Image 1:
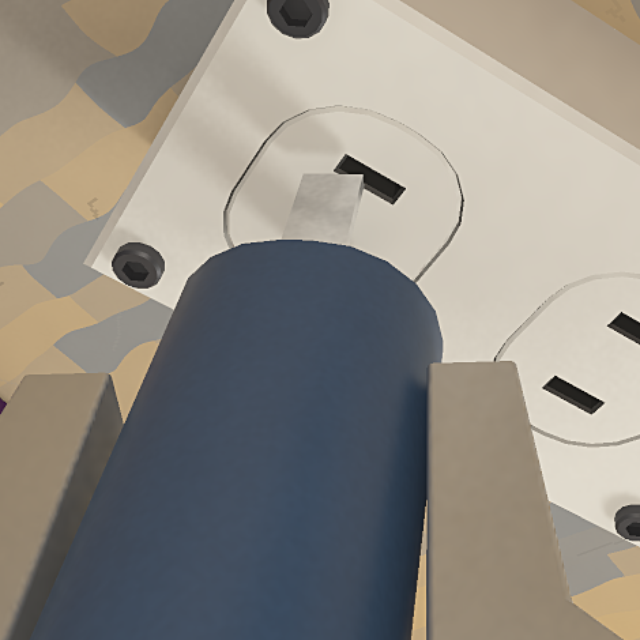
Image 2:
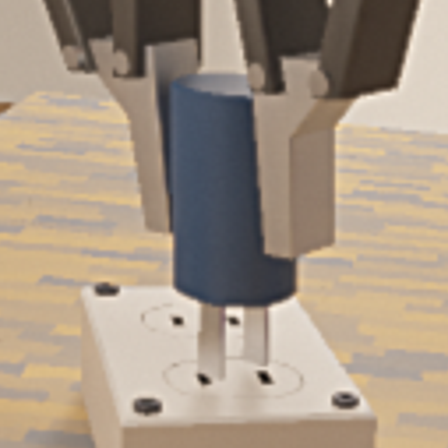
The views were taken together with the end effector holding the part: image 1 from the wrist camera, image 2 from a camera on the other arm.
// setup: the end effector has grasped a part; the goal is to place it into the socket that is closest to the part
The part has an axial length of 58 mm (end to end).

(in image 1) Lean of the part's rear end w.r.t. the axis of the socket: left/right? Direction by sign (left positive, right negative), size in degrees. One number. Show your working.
Leading end at [339, 226]
30 mm back along its center line: [283, 437]
If it were straight, that would be at [278, 440]
The difference has a component of 4.1 px right
At about 11.84 px/mm, that's 4.1 / 11.84 = 0.3 mm
Its rear end leans asin(0.3 / 30) = 1° that way, so its leading end points left
Final answer: -1

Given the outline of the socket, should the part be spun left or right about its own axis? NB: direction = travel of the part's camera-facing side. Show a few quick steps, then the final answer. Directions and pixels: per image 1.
Across its leading end, its midline runs from [311, 225] to [368, 227]
Matched to the socket, that would run from [314, 212] to [364, 240]
So it's rolled about 35° left
Final answer: Right

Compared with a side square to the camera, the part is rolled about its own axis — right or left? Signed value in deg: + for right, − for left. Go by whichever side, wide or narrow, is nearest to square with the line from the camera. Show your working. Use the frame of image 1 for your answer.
Across its leading end, its midline runs from [311, 225] to [368, 227]
Square to the camera, that would run from [311, 219] to [367, 233]
So it's rolled about 17° left
Final answer: -17

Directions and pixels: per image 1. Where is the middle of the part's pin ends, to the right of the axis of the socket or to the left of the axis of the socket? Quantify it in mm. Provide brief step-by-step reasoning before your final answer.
Leading end at [339, 226], socket at [340, 218]
Gap along the axis ≈ 1.7 mm
Pushed straight in, it lands at [342, 217]
Its miss has a component of 1.2 px right
Scale that way ≈ 9.14 px/mm
Offset = 1.2 / 9.14 = 0.1 mm
Final answer: 0.1 mm right

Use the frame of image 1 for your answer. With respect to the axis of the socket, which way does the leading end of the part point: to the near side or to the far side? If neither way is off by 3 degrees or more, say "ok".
ok

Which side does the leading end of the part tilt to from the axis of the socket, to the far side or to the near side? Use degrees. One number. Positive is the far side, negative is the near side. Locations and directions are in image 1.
1

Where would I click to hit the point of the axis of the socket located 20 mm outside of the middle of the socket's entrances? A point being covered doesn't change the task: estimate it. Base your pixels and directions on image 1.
[304, 345]

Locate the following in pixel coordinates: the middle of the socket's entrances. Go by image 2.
[234, 377]

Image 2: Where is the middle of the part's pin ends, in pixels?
[233, 370]

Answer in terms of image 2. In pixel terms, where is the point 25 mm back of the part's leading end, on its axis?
[235, 253]

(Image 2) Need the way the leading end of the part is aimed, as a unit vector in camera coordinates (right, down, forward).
[-0.08, 0.91, 0.42]

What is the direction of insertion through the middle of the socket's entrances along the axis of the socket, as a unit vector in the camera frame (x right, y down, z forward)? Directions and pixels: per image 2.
[-0.10, 0.90, 0.42]

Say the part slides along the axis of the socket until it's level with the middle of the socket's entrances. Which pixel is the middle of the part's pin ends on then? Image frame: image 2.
[233, 377]
